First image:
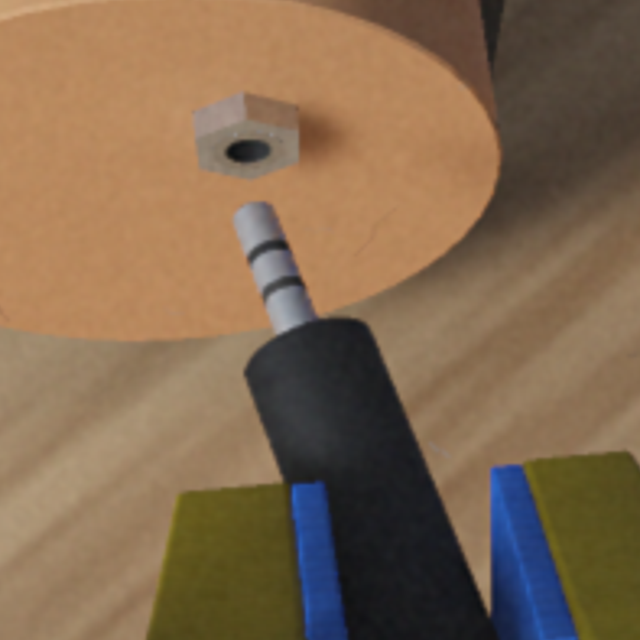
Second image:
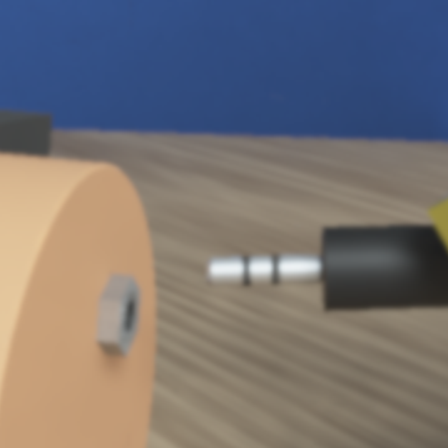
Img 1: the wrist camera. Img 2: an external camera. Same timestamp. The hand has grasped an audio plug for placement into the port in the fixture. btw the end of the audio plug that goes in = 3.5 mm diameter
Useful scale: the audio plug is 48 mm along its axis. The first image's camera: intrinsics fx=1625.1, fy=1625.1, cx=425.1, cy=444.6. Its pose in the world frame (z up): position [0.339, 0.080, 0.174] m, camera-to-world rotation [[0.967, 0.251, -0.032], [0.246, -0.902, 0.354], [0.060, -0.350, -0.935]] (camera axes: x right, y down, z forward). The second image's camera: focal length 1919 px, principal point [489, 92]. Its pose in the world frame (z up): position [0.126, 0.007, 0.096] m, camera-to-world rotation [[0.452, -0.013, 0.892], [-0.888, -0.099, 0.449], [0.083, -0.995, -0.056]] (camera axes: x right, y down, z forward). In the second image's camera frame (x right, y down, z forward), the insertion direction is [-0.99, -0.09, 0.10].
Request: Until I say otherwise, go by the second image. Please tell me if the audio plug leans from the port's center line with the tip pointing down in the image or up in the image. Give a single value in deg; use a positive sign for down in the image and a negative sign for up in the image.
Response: 7
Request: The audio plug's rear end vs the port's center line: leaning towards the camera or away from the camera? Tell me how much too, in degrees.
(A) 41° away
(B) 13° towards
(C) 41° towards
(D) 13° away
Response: D
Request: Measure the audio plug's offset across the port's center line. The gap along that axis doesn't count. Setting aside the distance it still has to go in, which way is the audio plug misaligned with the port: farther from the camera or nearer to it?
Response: Nearer
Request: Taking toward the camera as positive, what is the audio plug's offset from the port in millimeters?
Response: 1.3 mm
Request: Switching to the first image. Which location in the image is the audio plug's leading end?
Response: [251, 210]
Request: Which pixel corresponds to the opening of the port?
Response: [248, 150]
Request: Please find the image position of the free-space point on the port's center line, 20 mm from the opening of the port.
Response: [268, 365]
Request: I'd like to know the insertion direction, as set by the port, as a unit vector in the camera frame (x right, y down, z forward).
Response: [-0.12, -0.93, 0.34]
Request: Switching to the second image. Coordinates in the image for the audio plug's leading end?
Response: [207, 272]
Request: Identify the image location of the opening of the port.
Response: [129, 316]
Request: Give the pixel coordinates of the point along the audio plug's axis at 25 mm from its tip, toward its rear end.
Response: [413, 266]
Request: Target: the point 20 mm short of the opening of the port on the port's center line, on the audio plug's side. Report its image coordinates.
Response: [291, 332]
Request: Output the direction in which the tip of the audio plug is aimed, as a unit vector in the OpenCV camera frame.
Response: [-0.99, 0.02, -0.13]
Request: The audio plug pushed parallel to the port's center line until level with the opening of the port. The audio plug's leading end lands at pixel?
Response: [132, 264]
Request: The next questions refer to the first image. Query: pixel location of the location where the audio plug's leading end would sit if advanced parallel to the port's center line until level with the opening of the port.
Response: [242, 110]
